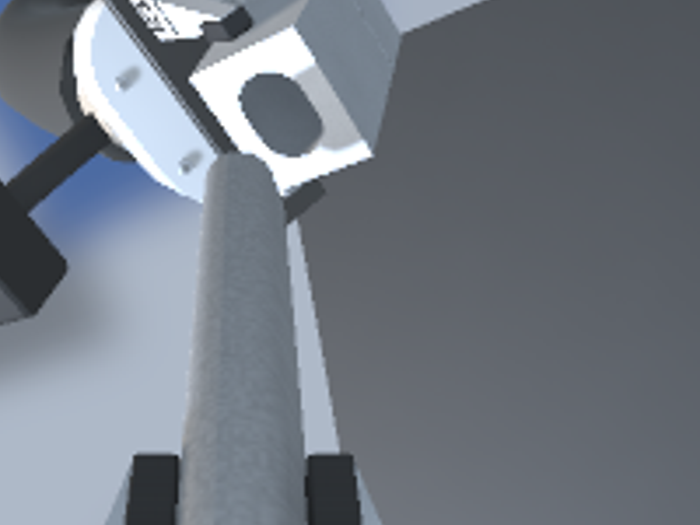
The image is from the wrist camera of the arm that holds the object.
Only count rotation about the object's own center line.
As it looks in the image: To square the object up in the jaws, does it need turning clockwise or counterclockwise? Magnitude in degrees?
clockwise, 19.1°

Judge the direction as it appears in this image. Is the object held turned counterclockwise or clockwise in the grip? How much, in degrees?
counterclockwise, 19.1°

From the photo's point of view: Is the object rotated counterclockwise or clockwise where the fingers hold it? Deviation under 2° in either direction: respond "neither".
counterclockwise
